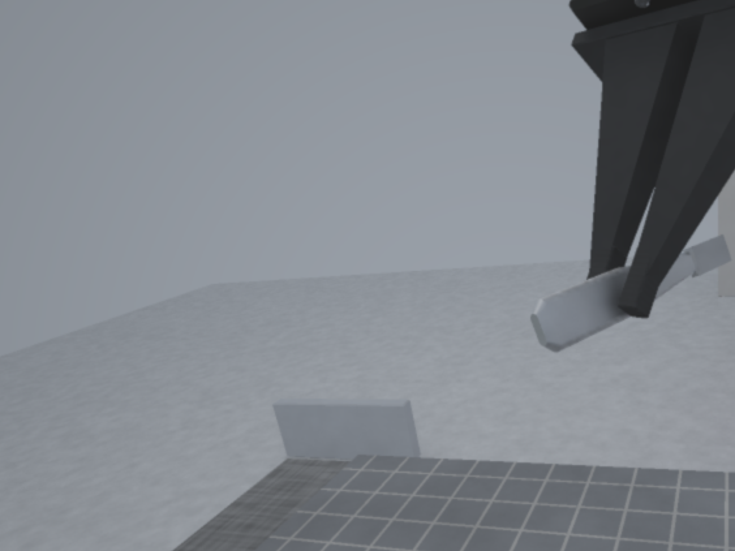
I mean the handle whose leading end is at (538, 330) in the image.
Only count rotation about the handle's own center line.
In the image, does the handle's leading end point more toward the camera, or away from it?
Toward

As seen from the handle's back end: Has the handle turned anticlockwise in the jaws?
No
